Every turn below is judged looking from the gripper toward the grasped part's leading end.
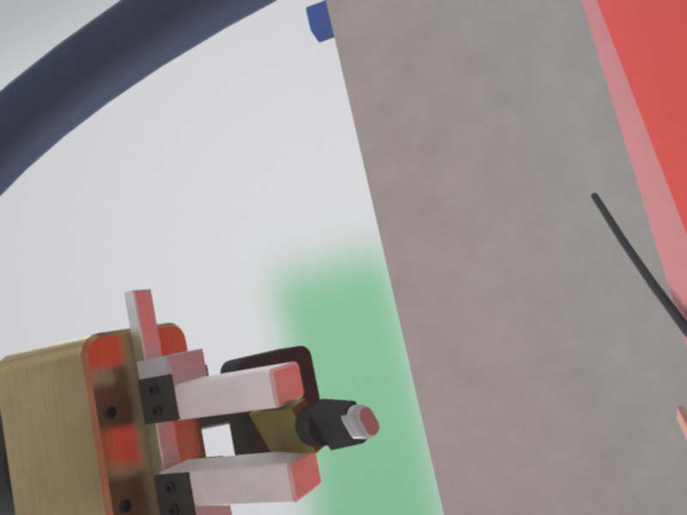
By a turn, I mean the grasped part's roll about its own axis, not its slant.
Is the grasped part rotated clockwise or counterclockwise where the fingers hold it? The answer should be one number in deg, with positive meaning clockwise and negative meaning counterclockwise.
19
